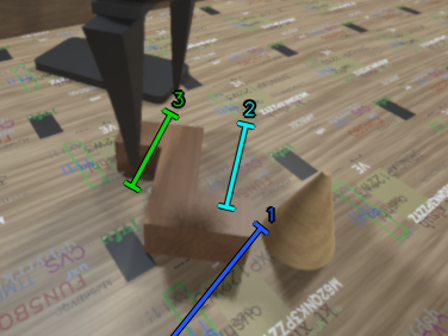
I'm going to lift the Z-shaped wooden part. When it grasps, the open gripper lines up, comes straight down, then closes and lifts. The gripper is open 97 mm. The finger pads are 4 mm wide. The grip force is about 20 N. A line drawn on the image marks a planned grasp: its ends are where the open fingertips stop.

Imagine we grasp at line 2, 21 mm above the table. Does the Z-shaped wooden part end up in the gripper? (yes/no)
no
